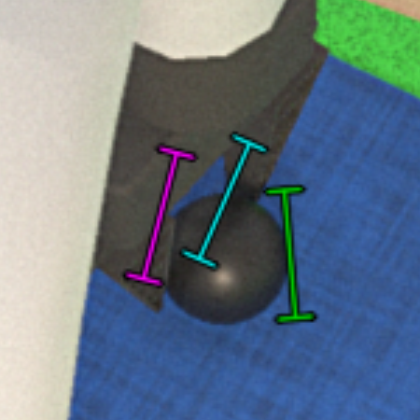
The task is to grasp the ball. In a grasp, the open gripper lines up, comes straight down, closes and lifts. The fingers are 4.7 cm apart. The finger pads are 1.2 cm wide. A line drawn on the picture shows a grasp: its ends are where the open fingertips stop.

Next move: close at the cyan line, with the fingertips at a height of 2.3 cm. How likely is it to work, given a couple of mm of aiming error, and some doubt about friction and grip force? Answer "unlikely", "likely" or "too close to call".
unlikely
